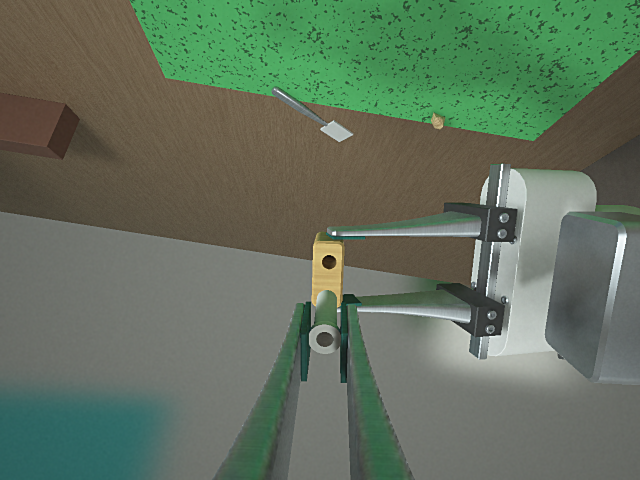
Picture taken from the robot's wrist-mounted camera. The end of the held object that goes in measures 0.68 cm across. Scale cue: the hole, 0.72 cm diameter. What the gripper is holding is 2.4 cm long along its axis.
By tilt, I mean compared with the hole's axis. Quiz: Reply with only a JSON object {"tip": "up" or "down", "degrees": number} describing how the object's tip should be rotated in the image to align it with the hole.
{"tip": "down", "degrees": 7}
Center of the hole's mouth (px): (329, 262)
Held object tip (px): (326, 299)
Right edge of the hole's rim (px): (336, 262)
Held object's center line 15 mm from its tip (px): (325, 322)
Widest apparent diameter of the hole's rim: 15 px
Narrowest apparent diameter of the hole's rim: 14 px
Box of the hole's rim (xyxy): [321, 255, 336, 269]
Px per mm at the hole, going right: 2.1
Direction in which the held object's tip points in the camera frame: [0.04, -0.30, 0.95]
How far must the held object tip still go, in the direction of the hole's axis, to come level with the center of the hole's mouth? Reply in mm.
Hard to tell from nearly end-on: probably 38 to 56 mm. A side view would help.
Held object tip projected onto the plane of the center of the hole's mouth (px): (328, 262)
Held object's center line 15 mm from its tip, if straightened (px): (325, 316)
